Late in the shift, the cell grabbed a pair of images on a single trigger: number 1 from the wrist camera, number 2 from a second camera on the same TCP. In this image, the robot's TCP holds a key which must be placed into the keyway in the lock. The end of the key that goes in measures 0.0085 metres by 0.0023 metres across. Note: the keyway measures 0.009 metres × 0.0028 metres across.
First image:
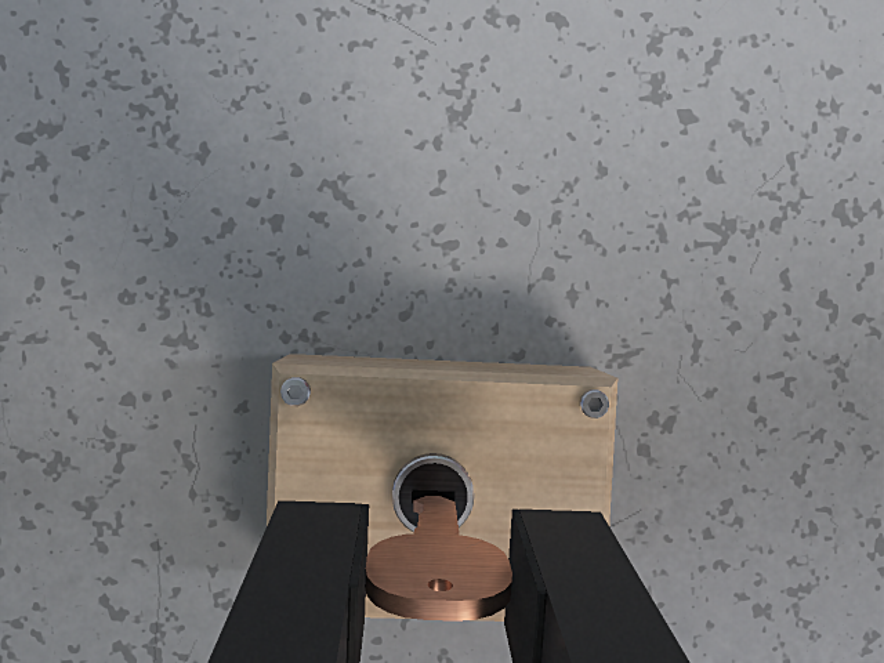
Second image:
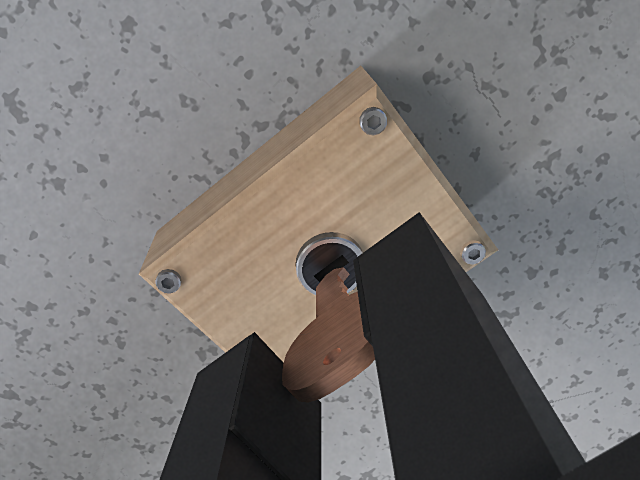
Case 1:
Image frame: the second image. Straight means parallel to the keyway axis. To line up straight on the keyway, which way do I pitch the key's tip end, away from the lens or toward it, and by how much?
Toward the lens, 6°
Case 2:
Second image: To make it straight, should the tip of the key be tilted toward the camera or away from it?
The tip should be tilted 6° toward the camera.
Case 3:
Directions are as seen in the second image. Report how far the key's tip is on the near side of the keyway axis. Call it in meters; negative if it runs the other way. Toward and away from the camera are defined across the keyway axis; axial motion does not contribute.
0.000
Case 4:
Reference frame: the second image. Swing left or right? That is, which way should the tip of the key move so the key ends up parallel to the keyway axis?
left
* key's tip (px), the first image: [433, 501]
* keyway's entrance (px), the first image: [433, 497]
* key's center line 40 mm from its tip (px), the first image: [440, 598]
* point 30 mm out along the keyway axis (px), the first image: [439, 541]
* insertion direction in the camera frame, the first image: [-0.04, -0.05, 1.00]
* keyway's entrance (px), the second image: [331, 269]
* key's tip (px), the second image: [333, 275]
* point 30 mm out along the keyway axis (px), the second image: [345, 340]
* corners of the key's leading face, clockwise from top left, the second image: [325, 275], [334, 269], [340, 275], [331, 281]
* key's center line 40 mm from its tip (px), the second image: [337, 366]
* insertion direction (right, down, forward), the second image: [-0.07, -0.43, 0.90]
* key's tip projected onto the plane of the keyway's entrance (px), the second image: [331, 268]
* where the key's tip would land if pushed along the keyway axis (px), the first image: [432, 496]
